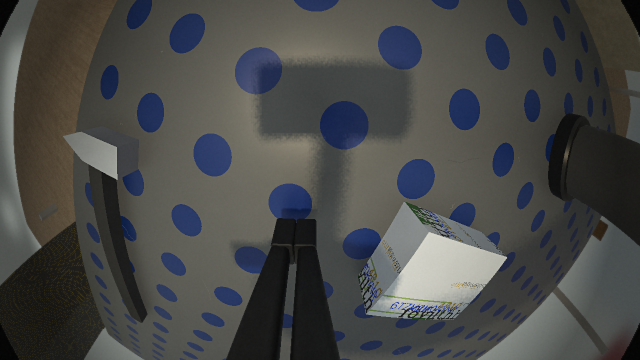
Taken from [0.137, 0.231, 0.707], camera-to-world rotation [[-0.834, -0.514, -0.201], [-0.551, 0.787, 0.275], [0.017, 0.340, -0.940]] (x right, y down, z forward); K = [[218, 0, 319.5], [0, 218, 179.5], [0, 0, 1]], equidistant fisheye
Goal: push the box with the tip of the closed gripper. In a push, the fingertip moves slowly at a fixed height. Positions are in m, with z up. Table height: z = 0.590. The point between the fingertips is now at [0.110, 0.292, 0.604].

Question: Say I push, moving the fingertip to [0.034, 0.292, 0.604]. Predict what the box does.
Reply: It slides, and turns counterclockwise by about 15° (seen from above).

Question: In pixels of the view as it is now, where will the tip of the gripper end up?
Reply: [392, 275]

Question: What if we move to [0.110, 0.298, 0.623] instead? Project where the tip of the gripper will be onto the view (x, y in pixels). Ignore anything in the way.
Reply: [286, 256]

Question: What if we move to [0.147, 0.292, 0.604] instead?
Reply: [238, 195]

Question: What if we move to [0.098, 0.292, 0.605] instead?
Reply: [315, 239]
